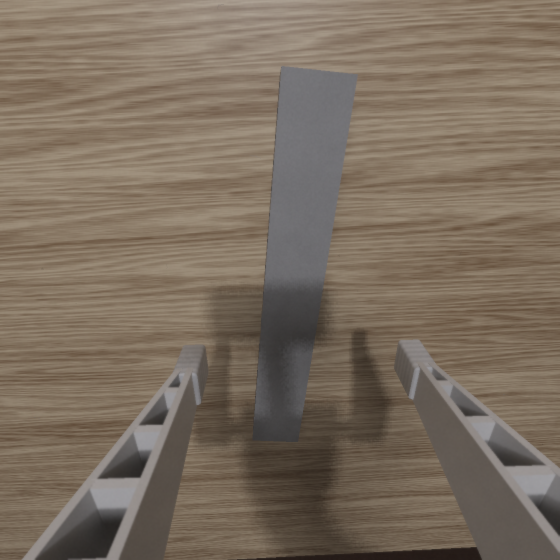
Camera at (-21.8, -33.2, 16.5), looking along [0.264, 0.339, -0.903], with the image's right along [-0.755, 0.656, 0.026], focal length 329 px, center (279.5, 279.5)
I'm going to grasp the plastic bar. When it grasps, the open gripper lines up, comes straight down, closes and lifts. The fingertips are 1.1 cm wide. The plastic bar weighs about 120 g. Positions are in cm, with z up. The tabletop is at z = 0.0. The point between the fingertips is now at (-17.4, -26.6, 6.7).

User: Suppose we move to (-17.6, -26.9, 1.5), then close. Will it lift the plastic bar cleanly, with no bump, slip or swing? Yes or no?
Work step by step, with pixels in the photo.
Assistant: Open fingertips: (223, 287) and (360, 285)
Their height above the table: 1.5 cm
Way in: clear.
The fingers overlap it by 0.8 cm from their tips.
Width at the pads: 2.9 cm
Once gripped, the pads press on it about 5° from head-on.
Weight: about 120 g
Center of mass: (290, 292), 0.6 cm horizontally from the middle of where it's gripped
The pads can hold that.
Answer: Yes
